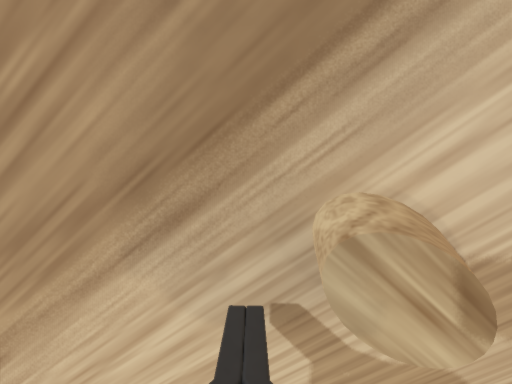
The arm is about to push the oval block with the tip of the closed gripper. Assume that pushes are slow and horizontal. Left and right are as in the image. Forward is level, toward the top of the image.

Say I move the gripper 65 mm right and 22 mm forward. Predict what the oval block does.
It slides, and turns clockwise by about 35° (seen from above).

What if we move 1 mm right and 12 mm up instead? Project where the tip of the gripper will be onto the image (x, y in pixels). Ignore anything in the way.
[247, 345]

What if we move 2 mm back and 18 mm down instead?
[248, 287]

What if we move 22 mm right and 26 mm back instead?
[298, 360]
